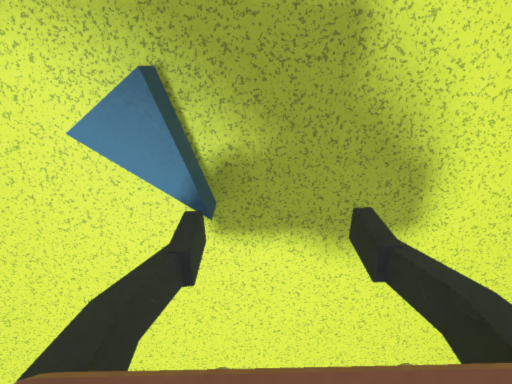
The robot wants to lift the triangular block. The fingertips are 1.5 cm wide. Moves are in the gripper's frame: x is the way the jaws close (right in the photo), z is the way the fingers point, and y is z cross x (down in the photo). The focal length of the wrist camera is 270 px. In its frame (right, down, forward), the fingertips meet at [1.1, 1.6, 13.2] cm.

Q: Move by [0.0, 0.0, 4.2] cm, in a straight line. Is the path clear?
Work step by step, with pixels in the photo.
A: Path of the gripper's tip: [277, 225] to [272, 188]
Height above the table: 2.9 cm to -1.3 cm
After 1.0 cm, a finger hits the triangular block at [190, 201].
Answer: No

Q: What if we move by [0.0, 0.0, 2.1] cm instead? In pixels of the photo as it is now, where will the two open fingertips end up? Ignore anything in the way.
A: [211, 206] and [338, 203]
